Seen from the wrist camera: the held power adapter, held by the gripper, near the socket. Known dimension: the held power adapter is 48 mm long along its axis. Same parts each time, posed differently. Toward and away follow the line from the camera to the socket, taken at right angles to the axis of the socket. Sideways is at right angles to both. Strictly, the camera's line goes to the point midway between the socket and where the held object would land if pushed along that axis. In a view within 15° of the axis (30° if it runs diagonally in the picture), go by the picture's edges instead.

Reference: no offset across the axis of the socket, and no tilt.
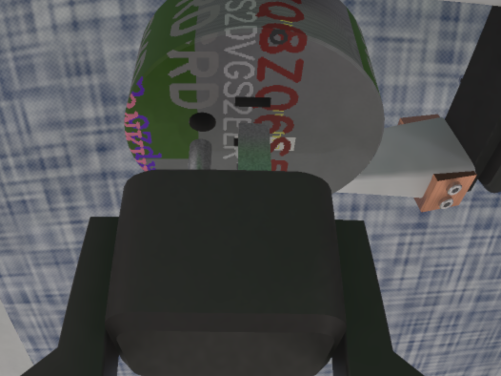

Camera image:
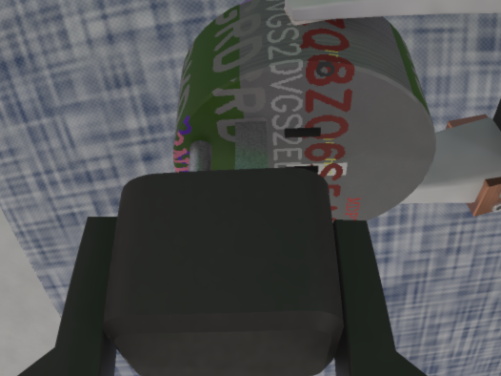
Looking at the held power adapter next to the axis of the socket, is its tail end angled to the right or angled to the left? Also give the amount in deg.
0 deg

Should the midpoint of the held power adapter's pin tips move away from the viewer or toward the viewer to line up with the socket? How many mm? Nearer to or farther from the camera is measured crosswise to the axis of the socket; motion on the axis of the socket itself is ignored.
3.4 mm away

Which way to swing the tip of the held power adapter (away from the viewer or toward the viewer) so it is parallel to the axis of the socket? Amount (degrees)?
2 deg toward

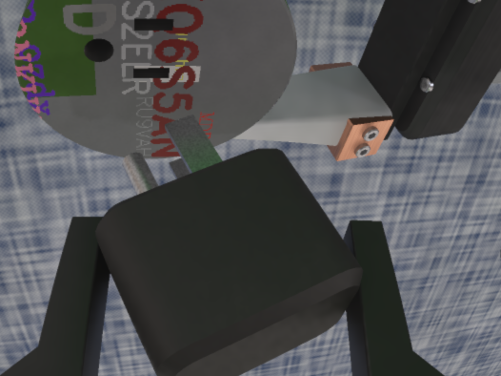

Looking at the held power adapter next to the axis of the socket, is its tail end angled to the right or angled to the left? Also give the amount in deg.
20 deg right

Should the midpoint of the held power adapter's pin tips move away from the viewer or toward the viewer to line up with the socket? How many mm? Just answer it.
16.2 mm toward

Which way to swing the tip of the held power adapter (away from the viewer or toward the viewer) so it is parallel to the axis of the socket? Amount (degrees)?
1 deg away

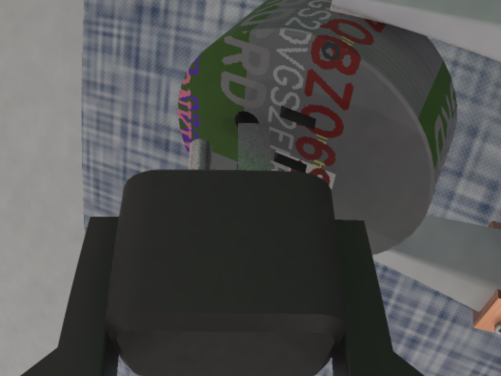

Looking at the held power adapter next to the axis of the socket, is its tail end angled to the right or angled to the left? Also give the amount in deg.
28 deg right

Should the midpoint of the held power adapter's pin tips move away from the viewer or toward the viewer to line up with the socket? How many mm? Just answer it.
6.7 mm toward

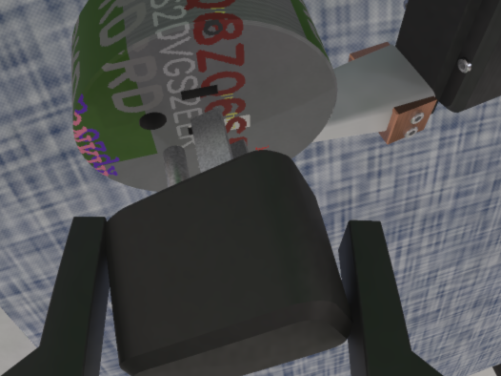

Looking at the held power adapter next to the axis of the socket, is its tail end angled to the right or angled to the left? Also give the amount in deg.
0 deg

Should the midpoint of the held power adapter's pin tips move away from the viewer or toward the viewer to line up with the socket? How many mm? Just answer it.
0.7 mm toward

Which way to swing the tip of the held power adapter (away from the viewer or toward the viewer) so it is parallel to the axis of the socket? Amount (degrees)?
3 deg toward
